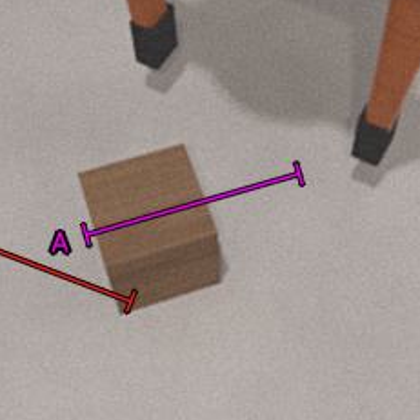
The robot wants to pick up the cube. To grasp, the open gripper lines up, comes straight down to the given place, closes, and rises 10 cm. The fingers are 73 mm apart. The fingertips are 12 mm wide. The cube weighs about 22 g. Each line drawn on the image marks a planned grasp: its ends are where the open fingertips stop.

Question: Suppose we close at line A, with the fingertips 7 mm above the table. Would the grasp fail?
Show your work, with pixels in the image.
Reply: Open fingertips: [86, 234] and [299, 173]
Way in: clear.
The fingers overlap it by 26 mm from their tips.
Width at the pads: 34 mm
Once gripped, the pads press on it about 5° from head-on.
Weight: about 22 g
Center of mass: [151, 230], 10 mm horizontally from the middle of where it's gripped
The pads can hold that.
Answer: No
